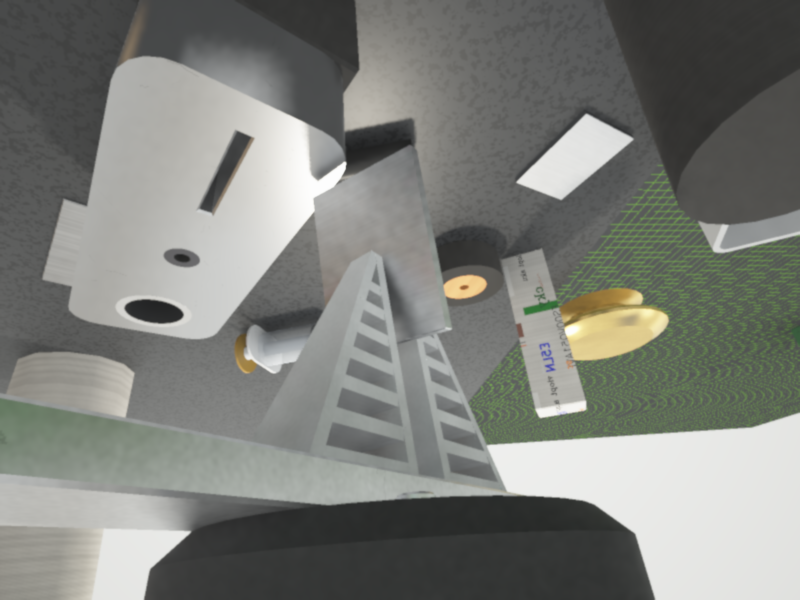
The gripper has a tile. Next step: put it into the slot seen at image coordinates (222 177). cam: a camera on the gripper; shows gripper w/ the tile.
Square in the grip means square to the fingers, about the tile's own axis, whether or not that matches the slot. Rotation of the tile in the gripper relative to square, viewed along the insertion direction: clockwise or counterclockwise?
Clockwise
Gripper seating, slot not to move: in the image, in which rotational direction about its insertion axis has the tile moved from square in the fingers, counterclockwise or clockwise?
Clockwise
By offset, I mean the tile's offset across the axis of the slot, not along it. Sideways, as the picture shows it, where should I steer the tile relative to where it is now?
Further left
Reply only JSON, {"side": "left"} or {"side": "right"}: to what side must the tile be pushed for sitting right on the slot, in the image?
{"side": "left"}
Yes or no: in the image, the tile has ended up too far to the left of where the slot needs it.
No
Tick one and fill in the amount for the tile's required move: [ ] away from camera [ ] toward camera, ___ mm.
Away from camera, 10.6 mm
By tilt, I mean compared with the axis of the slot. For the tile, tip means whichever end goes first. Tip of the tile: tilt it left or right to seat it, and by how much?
Right by 7°
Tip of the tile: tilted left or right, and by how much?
Left by 7°
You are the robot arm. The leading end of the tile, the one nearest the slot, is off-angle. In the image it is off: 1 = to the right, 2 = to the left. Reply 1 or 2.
2
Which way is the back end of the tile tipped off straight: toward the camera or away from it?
The back end is tipped away from the camera.
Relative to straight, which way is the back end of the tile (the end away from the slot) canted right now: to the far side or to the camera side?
Far side
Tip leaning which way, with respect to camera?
Toward the camera.
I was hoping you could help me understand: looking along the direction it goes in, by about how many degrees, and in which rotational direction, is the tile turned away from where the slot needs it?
19° clockwise
